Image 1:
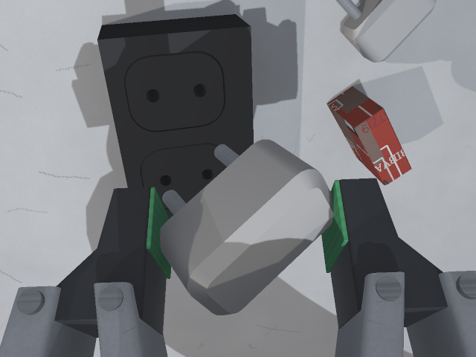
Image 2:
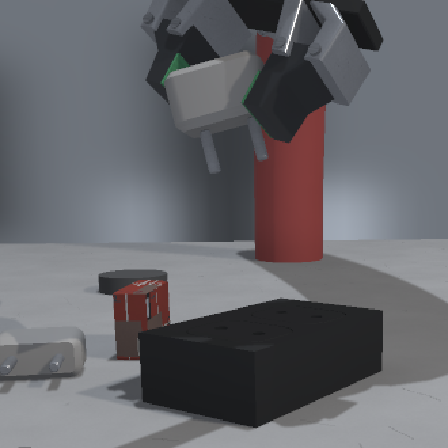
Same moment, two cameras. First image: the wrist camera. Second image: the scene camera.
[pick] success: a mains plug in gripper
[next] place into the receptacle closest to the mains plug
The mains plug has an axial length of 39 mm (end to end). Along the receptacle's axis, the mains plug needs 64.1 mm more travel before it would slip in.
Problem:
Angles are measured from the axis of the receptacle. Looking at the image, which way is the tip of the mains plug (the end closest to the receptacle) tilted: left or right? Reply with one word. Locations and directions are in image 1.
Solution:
left

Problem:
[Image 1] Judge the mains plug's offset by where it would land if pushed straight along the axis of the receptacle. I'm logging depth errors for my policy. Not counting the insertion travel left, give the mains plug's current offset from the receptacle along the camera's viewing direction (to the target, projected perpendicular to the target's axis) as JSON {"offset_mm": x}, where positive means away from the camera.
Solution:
{"offset_mm": 1}

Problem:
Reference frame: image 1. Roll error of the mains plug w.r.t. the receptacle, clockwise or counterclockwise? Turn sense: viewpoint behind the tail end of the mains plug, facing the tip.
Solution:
Counterclockwise

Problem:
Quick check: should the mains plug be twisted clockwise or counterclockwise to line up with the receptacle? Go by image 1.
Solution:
clockwise

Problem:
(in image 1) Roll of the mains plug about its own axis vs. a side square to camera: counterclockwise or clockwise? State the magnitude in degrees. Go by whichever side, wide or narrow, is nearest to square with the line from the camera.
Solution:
Clockwise, 4°

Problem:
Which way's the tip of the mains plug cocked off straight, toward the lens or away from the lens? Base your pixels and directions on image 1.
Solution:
Toward

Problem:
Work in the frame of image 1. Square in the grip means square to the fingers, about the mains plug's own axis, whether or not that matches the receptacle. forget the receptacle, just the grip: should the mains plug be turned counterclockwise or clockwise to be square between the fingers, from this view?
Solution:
clockwise

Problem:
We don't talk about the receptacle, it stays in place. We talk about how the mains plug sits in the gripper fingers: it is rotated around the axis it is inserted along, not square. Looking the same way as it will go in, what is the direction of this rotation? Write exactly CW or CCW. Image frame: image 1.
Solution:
CCW
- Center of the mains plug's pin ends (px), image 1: (194, 173)
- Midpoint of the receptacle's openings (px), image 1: (176, 93)
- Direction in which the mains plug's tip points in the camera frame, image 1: [-0.51, -0.44, 0.74]
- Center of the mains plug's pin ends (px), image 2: (239, 165)
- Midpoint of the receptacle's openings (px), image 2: (239, 330)
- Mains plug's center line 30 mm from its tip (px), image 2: (218, 89)
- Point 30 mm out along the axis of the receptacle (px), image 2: (237, 255)
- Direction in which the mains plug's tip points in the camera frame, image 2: [0.25, 0.97, 0.03]
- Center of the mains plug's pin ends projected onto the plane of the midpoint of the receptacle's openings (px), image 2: (243, 330)
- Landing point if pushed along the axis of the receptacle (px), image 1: (174, 96)

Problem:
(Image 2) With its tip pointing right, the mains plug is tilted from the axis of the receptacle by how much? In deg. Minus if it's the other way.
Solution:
13
